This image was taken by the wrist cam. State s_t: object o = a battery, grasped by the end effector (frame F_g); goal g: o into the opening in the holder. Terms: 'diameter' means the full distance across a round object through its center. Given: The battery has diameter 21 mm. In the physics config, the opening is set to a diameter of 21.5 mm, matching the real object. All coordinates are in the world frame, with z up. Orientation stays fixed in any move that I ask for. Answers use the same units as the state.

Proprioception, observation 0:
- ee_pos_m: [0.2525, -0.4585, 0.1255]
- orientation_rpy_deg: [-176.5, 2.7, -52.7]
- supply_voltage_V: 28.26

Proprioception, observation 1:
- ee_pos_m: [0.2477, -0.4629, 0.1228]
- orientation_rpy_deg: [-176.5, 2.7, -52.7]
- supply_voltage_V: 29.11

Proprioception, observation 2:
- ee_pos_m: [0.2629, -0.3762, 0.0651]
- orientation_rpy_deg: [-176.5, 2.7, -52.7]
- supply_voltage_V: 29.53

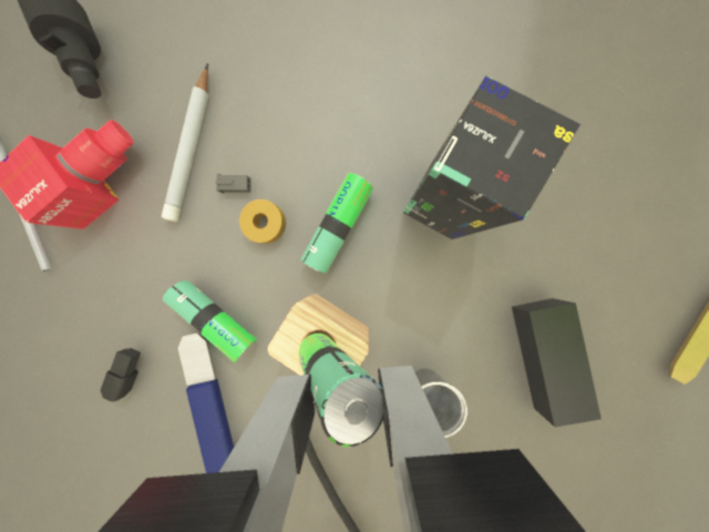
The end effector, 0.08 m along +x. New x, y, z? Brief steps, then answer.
Now at [0.2629, -0.3762, 0.0651]
Move by [0.0800, 0.0000, 0.0000]
x: 0.2629 + 0.0800 = 0.3429
y: -0.3762 + 0.0000 = -0.3762
z: 0.0651 + 0.0000 = 0.0651
Final answer: [0.3429, -0.3762, 0.0651]
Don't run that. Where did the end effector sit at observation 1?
[0.2477, -0.4629, 0.1228]
